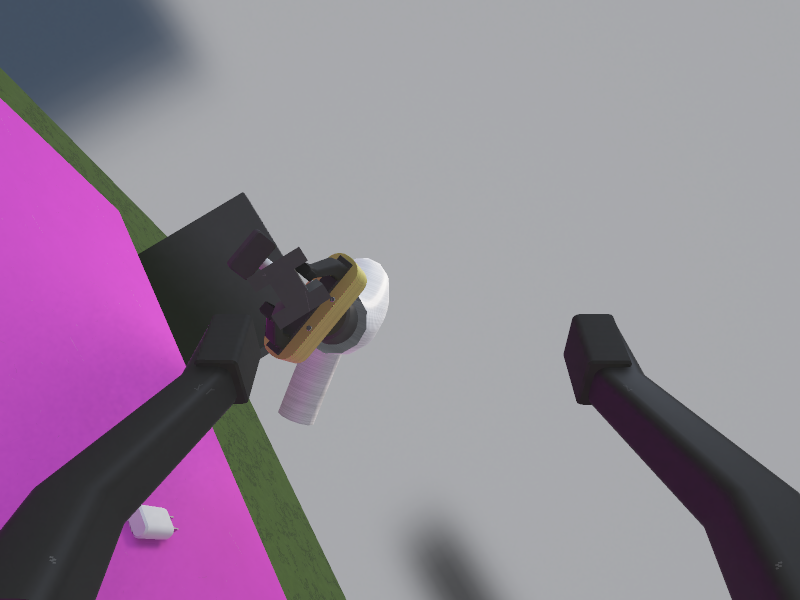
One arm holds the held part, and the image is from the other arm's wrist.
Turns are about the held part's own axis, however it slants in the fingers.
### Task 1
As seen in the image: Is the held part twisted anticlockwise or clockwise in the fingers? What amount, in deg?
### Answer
18 degrees clockwise
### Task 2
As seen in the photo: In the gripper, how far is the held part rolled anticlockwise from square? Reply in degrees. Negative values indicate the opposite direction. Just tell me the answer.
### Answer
-18
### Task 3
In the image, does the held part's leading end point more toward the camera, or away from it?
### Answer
Toward
